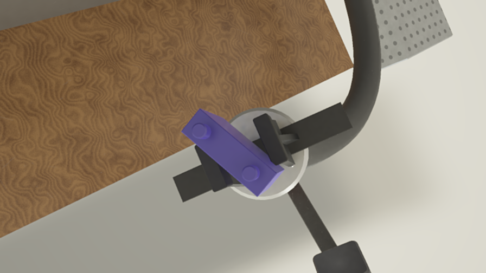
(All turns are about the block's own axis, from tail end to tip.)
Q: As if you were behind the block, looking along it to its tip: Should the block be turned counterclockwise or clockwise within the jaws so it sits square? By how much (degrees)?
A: counterclockwise, 26°

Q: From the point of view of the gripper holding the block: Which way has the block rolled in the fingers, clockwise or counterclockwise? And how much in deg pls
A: clockwise, 26°

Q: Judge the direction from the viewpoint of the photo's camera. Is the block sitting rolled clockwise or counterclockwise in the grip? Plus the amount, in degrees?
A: counterclockwise, 26°

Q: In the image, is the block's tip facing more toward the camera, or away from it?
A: toward
